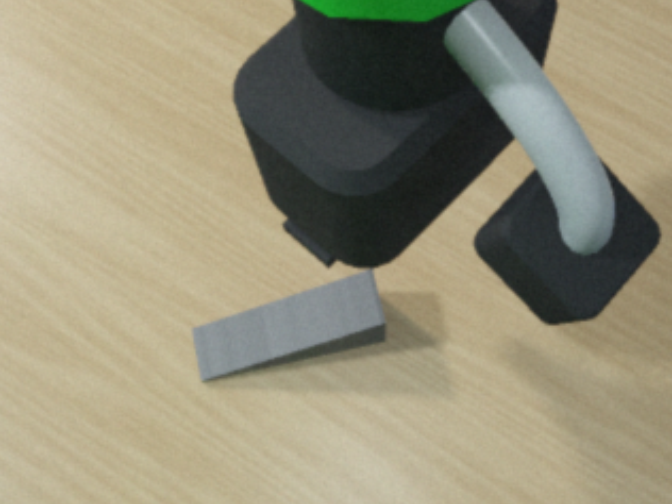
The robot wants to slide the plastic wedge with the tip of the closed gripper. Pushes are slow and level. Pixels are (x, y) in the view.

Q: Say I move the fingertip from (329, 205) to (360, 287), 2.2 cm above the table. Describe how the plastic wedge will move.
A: It slides, and turns clockwise by about 15° (seen from above).
